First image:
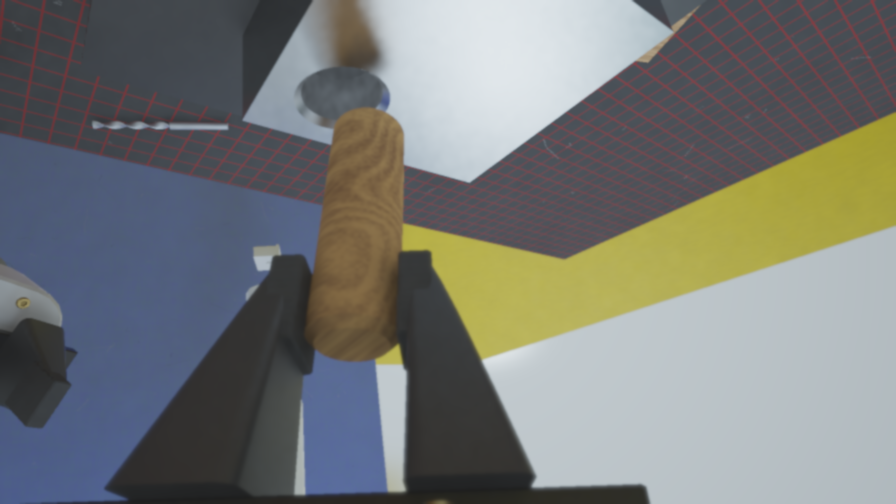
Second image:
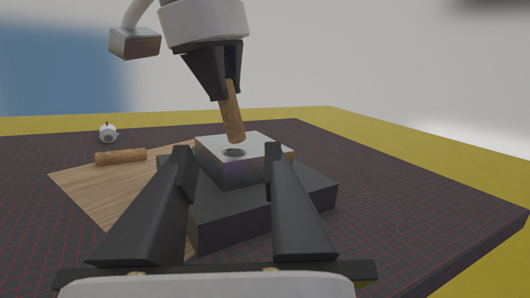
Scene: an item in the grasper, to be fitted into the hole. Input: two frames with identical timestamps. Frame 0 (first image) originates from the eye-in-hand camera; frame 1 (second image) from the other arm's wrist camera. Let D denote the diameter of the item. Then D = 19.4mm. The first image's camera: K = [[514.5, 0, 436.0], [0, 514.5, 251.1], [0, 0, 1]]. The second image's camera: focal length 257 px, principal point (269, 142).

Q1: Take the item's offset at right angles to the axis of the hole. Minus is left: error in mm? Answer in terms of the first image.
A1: 6.4 mm
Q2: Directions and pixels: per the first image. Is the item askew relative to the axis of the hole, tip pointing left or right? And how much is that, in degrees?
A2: right, 7.5°
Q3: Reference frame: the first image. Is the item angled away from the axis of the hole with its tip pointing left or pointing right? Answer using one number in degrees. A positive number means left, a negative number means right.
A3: -7.5
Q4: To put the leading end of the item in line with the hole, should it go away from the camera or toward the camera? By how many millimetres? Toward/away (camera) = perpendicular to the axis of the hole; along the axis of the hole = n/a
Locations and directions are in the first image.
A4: toward, 0.1 mm
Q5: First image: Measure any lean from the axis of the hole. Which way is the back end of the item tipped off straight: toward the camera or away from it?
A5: The back end is tipped toward the camera.
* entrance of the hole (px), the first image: (343, 100)
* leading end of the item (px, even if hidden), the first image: (369, 131)
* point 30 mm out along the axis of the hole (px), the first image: (351, 194)
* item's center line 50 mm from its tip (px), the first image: (357, 284)
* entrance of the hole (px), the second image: (234, 152)
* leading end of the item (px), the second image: (237, 141)
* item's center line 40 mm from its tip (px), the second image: (228, 104)
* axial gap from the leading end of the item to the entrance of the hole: 10.9 mm
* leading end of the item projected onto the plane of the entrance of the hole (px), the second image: (237, 150)
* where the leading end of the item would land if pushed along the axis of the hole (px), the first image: (366, 99)
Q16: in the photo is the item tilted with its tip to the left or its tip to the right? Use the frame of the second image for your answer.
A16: right
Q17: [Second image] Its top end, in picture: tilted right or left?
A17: left
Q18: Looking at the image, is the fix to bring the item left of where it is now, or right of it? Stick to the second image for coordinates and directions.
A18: The fix is to bring it left.
